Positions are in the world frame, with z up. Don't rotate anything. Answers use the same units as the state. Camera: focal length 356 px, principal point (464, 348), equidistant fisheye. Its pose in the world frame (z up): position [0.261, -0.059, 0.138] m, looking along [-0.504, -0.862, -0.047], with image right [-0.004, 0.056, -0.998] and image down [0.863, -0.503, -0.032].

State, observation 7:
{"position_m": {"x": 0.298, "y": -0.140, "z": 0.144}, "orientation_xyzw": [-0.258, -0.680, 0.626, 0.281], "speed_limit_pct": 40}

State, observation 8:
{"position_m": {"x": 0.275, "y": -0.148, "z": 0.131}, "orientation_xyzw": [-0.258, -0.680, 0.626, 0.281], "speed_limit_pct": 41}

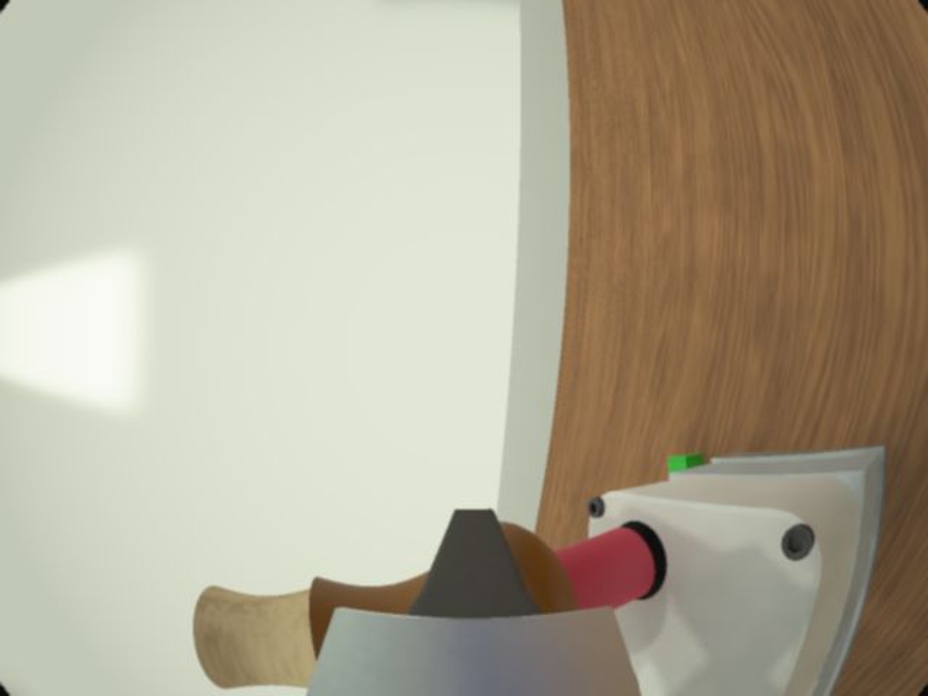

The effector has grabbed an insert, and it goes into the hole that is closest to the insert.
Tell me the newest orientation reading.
[-0.258, -0.680, 0.626, 0.281]
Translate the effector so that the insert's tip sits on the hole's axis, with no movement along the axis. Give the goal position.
{"x": 0.275, "y": -0.148, "z": 0.131}
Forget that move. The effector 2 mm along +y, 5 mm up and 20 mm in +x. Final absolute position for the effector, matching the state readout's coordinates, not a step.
{"x": 0.295, "y": -0.146, "z": 0.136}
